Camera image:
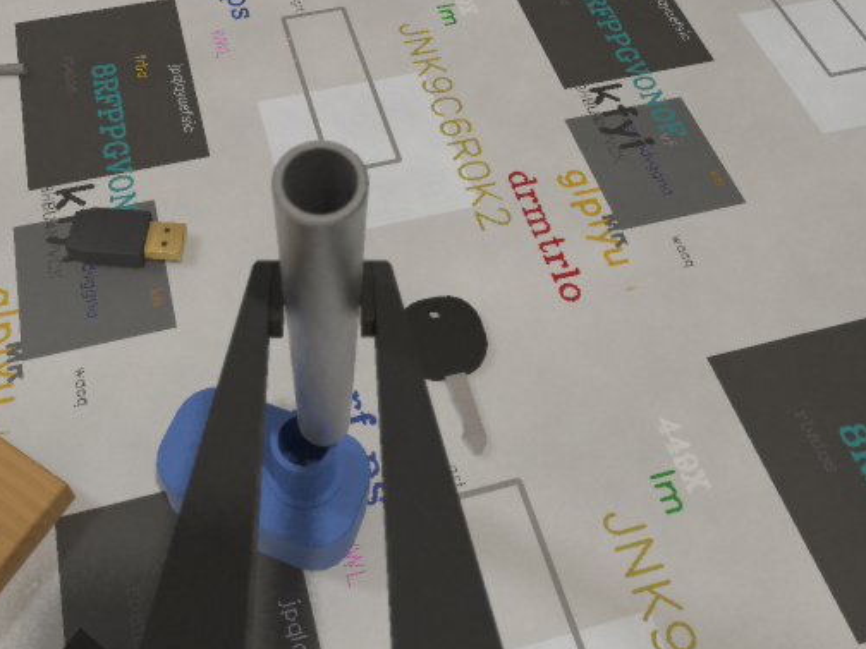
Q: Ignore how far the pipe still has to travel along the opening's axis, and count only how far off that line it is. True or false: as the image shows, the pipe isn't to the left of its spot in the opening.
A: True
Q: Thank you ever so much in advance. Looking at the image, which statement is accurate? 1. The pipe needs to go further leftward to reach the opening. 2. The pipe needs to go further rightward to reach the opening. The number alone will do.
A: 1
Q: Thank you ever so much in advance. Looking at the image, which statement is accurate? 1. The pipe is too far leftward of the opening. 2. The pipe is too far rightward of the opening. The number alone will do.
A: 2
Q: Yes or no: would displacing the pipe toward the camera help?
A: Yes
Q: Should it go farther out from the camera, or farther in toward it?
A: Farther in toward the camera, 2.4 mm.
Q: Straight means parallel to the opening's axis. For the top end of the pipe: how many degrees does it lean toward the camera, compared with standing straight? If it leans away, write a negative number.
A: +8°
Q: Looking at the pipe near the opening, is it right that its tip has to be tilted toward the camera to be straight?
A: Yes
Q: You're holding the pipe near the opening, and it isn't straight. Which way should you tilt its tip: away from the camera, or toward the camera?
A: toward
